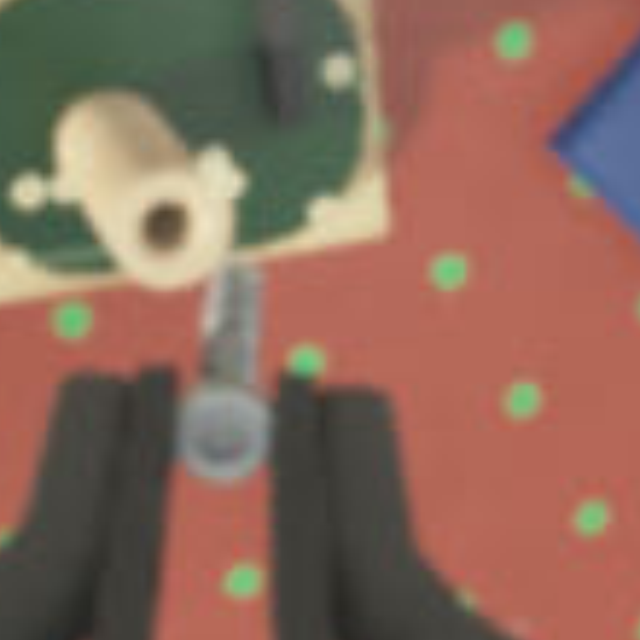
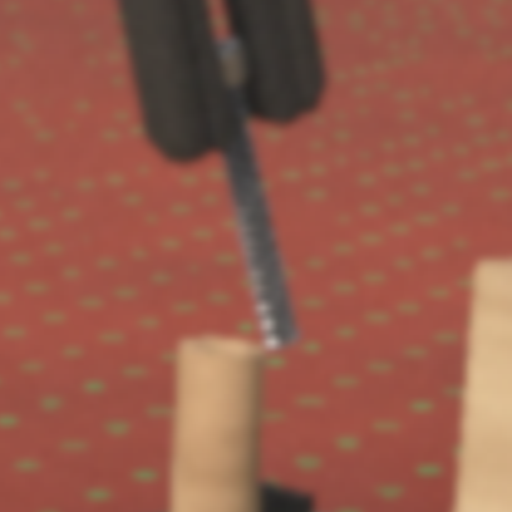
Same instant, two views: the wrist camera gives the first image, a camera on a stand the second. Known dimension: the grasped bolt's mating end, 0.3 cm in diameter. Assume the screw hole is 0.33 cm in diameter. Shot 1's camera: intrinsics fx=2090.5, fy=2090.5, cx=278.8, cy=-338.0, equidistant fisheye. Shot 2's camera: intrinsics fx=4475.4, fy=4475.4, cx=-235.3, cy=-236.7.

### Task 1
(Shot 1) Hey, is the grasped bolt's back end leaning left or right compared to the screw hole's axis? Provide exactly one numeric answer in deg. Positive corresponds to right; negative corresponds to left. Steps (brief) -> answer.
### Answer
Tip at [236, 280]
20 mm back along its center line: [225, 402]
If it were straight, that would be at [346, 424]
The difference has a component of 115.7 px left
At about 20.19 px/mm, that's 115.7 / 20.19 = 5.7 mm
Its back end leans asin(5.7 / 20) = 17° that way, so its tip points right
=> -17
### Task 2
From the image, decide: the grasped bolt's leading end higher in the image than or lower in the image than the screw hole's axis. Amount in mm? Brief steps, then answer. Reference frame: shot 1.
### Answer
Tip at [236, 280], screw hole at [171, 230]
Gap along the axis ≈ 0.6 mm
Pushed straight in, it lands at [234, 277]
Its miss has a component of 52.4 px down in the image
Scale that way ≈ 16.27 px/mm
Offset = 52.4 / 16.27 = 3.2 mm
=> Lower, 3.2 mm
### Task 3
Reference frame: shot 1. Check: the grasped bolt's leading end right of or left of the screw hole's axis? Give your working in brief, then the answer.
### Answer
Tip at [236, 280], screw hole at [171, 230]
Gap along the axis ≈ 0.6 mm
Pushed straight in, it lands at [234, 277]
Its miss has a component of 62.0 px right
Scale that way ≈ 17.18 px/mm
Offset = 62.0 / 17.18 = 3.6 mm
=> Right
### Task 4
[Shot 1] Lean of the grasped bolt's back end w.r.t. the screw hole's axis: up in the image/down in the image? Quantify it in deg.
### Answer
Up, 4°
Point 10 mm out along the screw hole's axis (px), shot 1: [216, 294]
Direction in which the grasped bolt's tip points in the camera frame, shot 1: [0.01, 0.00, 1.00]
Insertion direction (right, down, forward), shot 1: [-0.28, -0.08, 0.96]
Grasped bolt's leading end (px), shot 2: [283, 342]
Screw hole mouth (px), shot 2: [222, 346]
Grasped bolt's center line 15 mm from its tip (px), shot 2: [241, 167]
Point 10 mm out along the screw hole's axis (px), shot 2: [227, 223]
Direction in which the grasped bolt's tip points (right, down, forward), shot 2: [0.24, 0.95, 0.18]
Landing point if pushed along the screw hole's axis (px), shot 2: [282, 350]
